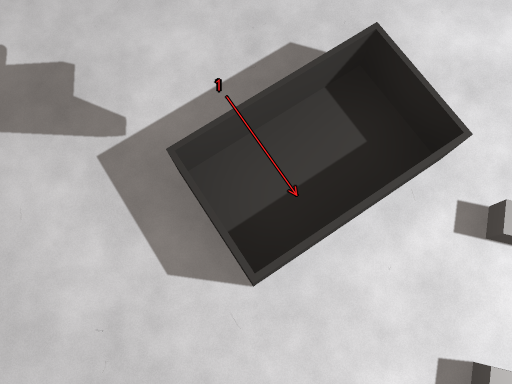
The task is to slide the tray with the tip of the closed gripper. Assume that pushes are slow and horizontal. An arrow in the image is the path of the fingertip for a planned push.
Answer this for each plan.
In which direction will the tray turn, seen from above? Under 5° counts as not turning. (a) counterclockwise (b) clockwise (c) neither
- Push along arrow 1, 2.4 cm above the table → a
